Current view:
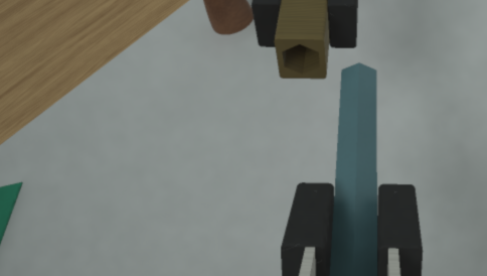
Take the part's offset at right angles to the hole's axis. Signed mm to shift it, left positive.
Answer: 21 mm
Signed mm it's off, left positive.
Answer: -21 mm
